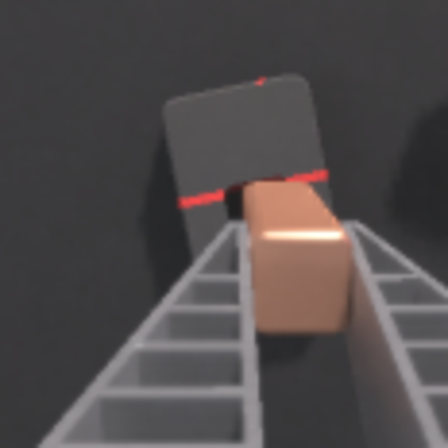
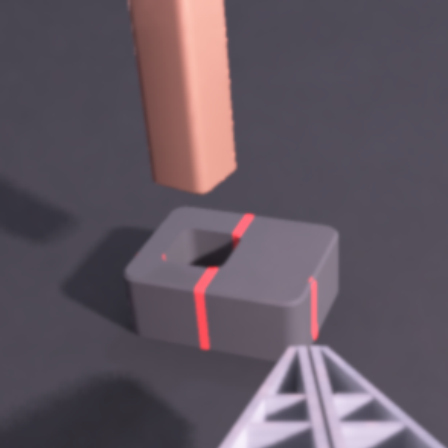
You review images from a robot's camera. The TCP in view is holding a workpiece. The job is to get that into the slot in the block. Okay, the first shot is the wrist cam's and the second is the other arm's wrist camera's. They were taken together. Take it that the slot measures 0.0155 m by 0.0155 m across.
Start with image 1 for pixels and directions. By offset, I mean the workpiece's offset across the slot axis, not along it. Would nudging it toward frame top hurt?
Yes
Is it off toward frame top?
Yes
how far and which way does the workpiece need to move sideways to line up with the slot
2.7 mm left
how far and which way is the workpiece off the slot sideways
2.7 mm right
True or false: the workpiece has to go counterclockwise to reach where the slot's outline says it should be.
True.
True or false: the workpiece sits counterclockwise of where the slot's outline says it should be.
False.
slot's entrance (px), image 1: [261, 213]
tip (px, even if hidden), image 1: [277, 216]
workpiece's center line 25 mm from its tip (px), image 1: [284, 235]
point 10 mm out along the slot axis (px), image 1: [262, 219]
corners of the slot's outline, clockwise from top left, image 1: [221, 186], [288, 173], [300, 239], [234, 252]
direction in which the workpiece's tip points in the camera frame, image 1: [0.00, -0.16, 0.99]
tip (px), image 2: [194, 176]
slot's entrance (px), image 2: [202, 248]
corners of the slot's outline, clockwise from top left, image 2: [185, 227], [244, 235], [220, 270], [159, 260]
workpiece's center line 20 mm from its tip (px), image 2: [185, 88]
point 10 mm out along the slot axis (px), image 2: [198, 211]
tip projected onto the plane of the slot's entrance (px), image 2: [202, 255]
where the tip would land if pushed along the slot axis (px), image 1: [273, 204]
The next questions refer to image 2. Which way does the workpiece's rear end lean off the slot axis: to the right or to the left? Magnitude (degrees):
0°
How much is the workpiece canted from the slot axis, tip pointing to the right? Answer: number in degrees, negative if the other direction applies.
0
